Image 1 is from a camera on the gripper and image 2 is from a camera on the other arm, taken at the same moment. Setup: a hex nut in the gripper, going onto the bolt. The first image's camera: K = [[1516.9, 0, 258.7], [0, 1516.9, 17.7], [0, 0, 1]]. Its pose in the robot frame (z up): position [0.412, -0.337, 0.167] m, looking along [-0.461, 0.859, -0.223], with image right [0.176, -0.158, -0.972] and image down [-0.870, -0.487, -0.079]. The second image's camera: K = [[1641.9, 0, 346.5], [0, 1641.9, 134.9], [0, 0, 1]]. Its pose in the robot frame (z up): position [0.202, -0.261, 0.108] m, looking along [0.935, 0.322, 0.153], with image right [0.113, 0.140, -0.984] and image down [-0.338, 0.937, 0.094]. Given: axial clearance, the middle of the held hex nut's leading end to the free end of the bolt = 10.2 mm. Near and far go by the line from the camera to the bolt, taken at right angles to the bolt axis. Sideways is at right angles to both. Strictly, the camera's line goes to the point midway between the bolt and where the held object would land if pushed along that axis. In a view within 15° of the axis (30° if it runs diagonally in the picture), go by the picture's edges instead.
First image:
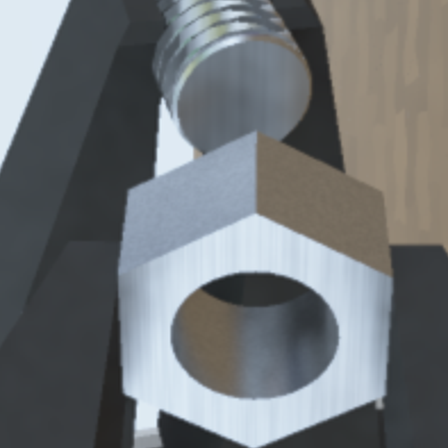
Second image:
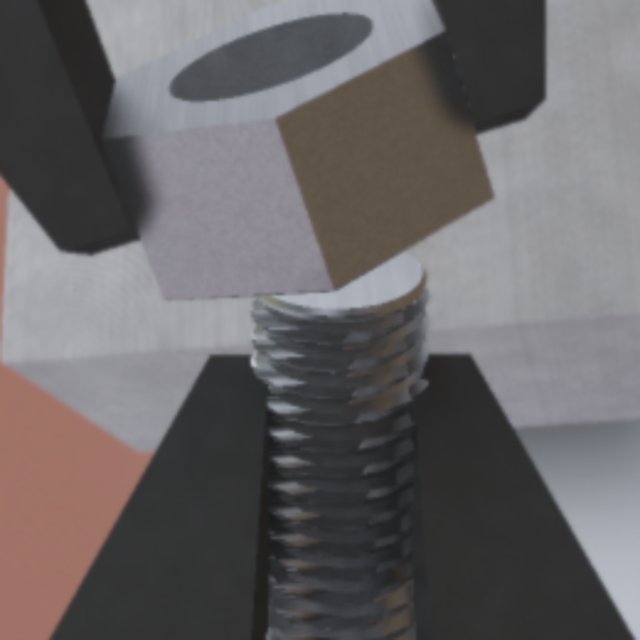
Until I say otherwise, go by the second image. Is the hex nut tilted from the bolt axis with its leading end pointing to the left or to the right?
right
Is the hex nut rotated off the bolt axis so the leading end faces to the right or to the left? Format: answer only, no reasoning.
right
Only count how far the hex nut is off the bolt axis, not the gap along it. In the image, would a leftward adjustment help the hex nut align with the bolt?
No
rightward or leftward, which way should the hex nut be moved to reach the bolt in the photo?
rightward
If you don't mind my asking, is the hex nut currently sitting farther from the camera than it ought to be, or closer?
closer
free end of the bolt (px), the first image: x=243, y=100
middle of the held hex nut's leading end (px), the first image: x=255, y=247
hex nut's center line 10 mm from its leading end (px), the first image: x=254, y=312
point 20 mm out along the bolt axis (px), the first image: x=301, y=214
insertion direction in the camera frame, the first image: [-0.28, -0.49, 0.82]
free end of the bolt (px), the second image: x=338, y=272
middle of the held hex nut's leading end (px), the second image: x=325, y=214
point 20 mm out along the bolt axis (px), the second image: x=335, y=51
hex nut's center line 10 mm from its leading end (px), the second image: x=285, y=98
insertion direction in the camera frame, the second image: [0.01, 0.94, 0.34]
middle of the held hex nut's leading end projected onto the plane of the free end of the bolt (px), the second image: x=327, y=332
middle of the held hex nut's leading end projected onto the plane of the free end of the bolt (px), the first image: x=229, y=189
